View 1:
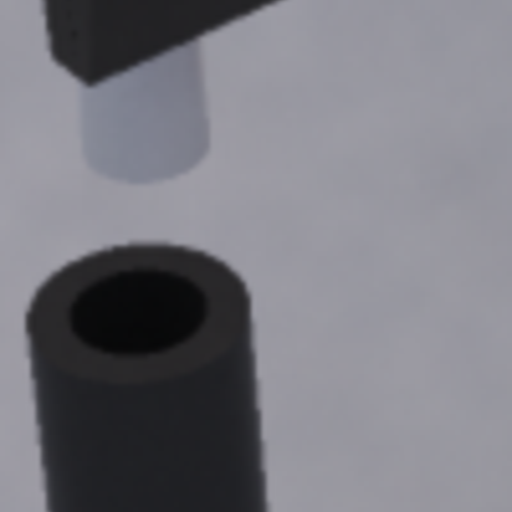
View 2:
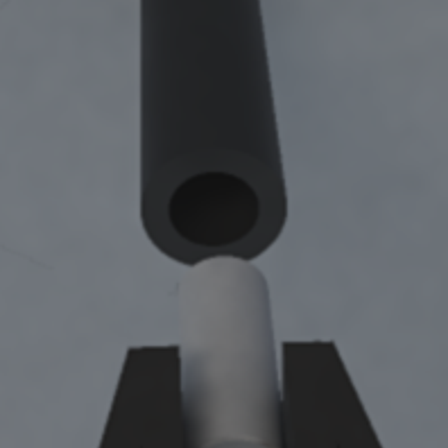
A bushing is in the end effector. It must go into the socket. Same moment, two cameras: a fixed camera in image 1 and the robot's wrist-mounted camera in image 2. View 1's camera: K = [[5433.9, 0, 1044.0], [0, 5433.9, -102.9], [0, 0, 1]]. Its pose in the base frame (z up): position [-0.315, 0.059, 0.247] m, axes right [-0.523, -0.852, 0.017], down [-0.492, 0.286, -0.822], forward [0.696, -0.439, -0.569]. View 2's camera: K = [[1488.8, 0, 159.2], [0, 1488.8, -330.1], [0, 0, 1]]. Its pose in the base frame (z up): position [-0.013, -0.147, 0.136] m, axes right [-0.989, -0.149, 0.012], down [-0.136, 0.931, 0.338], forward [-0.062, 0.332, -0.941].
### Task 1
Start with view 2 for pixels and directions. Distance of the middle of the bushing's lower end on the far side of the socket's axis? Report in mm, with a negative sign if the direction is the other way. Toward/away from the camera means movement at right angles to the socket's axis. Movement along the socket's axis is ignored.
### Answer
-1.7

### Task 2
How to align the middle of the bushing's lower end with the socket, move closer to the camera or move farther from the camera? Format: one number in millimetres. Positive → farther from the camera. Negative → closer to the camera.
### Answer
1.7

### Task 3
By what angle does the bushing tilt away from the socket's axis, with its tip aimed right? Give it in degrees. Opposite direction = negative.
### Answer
0.0

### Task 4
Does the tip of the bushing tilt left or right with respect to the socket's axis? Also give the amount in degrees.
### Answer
0.0 degrees
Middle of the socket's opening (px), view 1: [138, 312]
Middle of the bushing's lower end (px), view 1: [146, 144]
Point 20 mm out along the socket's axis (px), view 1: [115, 78]
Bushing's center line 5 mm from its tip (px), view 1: [140, 85]
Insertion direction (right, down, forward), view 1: [-0.02, 0.82, 0.57]
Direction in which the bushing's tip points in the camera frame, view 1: [-0.02, 0.82, 0.57]
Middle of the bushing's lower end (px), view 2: [223, 293]
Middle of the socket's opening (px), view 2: [213, 209]
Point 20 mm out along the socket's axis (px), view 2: [224, 358]
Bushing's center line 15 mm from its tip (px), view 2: [232, 422]
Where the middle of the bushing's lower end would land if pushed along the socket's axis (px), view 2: [216, 195]
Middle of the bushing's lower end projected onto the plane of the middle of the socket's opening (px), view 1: [161, 303]
